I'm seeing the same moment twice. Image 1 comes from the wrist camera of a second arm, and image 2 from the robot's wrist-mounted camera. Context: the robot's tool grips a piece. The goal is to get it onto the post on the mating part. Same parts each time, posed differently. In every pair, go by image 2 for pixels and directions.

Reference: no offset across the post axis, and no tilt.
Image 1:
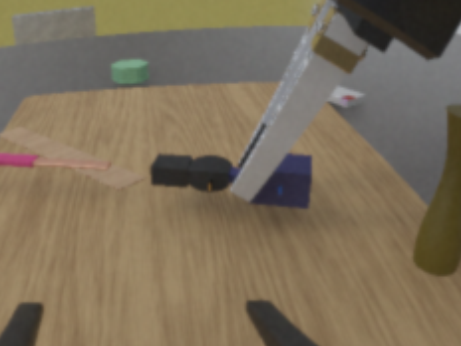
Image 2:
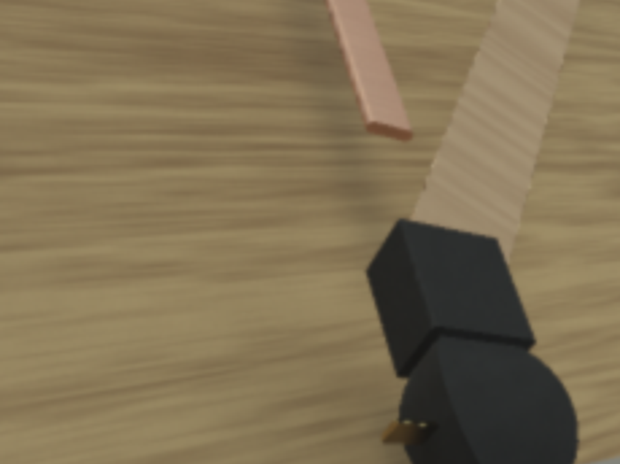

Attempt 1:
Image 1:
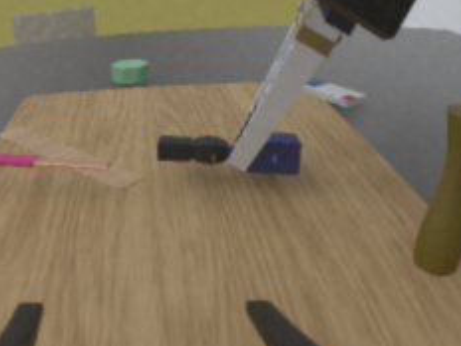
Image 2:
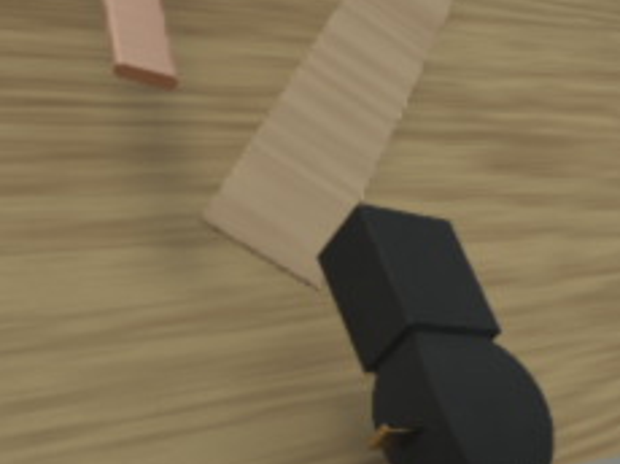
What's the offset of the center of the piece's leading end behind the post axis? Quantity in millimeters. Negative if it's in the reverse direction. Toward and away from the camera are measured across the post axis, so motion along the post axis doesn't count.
16
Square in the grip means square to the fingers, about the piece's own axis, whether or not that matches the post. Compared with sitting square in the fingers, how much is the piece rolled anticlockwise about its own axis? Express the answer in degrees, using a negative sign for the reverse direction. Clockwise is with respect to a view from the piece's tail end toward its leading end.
-7.4
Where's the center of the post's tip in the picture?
(145, 76)
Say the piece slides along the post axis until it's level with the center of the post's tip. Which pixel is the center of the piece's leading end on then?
(352, 137)
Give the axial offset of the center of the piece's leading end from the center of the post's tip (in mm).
18

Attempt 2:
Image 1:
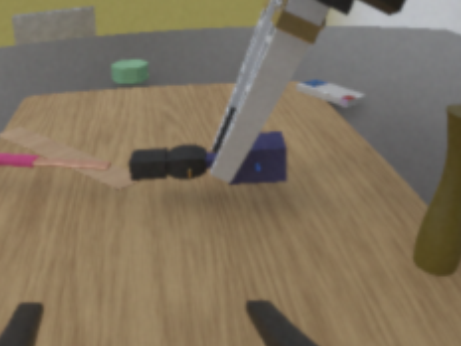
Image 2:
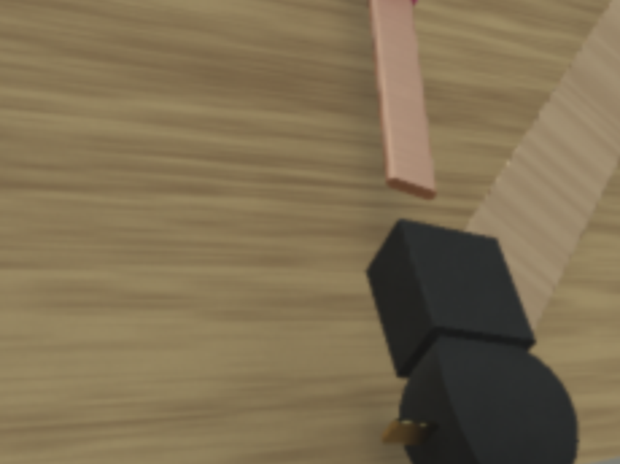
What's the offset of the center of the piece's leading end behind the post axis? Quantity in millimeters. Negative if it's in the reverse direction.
1
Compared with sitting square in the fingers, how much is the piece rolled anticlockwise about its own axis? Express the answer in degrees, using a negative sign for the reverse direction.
0.0
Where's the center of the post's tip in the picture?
(411, 189)
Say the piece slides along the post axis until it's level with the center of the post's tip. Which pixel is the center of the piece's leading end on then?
(423, 190)
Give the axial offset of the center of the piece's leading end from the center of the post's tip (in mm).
11

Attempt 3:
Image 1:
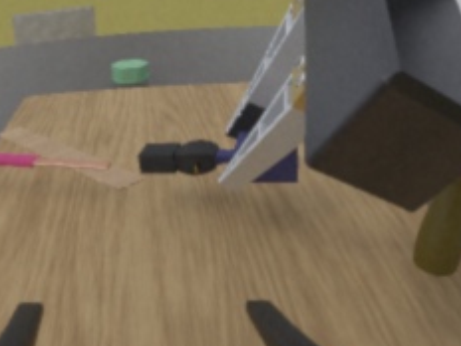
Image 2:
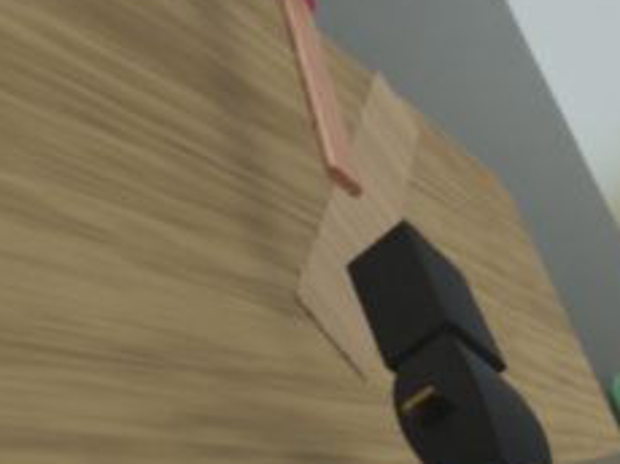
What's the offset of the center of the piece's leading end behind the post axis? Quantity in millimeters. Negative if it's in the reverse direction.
1
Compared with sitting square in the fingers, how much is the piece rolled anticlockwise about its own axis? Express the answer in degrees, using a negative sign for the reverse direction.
-27.7
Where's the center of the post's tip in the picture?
(344, 182)
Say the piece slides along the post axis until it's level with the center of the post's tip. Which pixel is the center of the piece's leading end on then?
(377, 177)
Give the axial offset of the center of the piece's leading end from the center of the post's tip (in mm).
17
